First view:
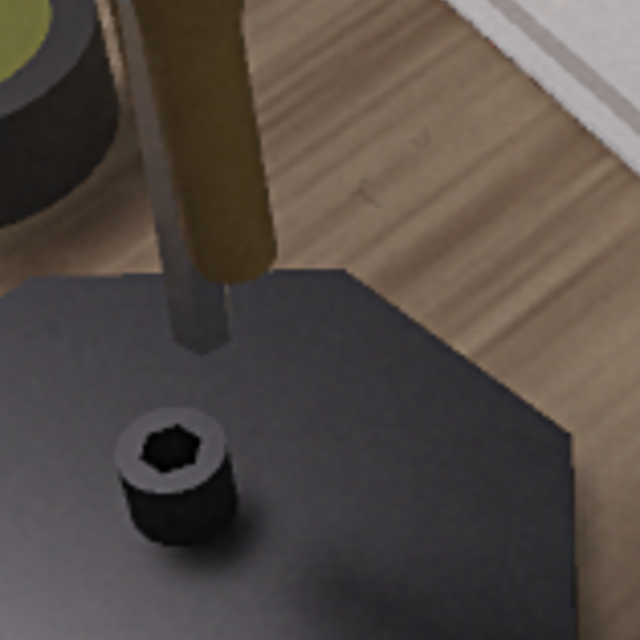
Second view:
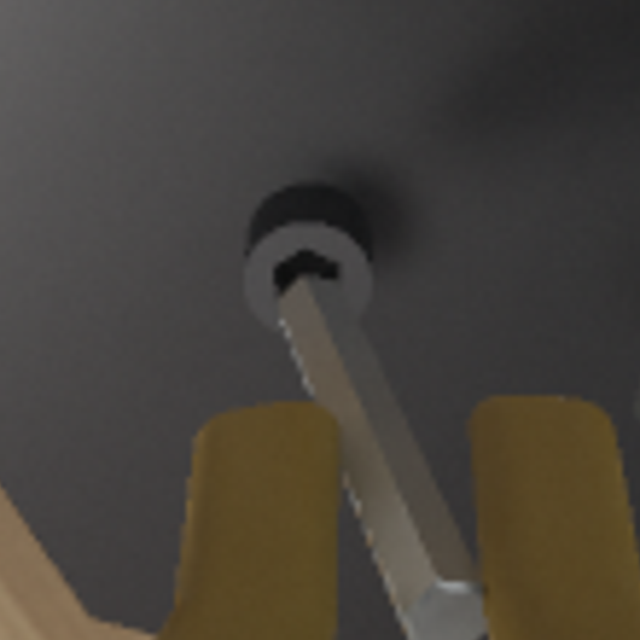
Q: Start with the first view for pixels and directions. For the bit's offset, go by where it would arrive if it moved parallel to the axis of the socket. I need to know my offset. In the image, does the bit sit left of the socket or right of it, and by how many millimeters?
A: Right of it, 4.2 mm
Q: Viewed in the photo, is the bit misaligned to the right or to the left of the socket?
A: Right
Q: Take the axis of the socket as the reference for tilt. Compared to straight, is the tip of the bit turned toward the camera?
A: No
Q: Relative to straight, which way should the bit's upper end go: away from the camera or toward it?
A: Its upper end should go away from the camera.
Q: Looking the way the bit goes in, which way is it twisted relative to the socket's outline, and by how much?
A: Counterclockwise, 9°
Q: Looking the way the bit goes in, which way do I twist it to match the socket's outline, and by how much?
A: Clockwise, 9°
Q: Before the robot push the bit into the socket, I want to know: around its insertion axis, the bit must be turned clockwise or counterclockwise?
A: Clockwise
